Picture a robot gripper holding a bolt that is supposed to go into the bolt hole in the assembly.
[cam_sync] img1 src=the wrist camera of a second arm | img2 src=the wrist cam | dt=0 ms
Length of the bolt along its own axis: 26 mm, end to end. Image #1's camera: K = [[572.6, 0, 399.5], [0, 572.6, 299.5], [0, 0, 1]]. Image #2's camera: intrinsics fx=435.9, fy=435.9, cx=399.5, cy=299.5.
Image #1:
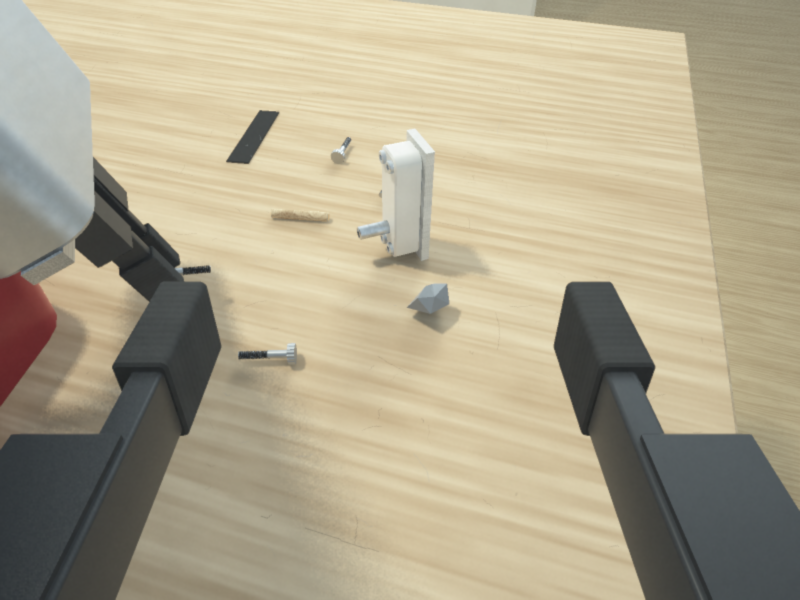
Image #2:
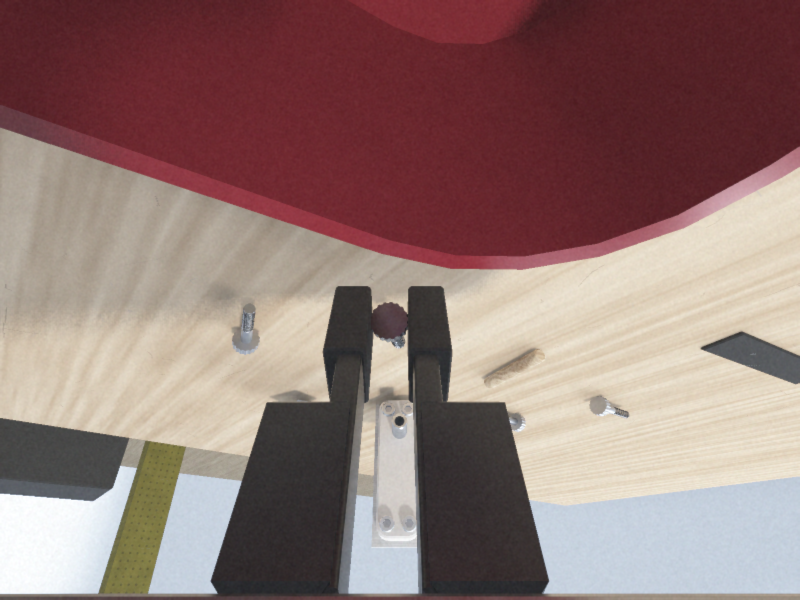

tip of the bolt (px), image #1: (210, 268)
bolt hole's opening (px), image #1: (358, 233)
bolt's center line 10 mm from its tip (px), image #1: (189, 270)
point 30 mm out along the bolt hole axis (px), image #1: (302, 246)
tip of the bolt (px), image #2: (398, 342)
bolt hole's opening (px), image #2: (399, 420)
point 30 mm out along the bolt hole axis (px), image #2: (399, 397)
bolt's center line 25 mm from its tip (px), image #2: (389, 321)
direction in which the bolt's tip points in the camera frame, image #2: [0.10, 0.30, 0.95]
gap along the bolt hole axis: 76.7 mm
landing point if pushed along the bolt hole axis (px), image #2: (399, 420)
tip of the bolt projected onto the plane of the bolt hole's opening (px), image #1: (358, 234)
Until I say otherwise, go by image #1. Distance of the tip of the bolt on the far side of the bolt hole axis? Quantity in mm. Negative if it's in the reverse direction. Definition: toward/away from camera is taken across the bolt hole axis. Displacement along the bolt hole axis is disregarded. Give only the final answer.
+0.1
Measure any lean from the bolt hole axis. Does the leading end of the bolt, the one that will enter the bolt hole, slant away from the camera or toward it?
away
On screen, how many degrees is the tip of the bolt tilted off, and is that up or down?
8°, down
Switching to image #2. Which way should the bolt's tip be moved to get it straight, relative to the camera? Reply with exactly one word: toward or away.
toward
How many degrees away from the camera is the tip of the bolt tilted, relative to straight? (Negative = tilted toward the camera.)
15°
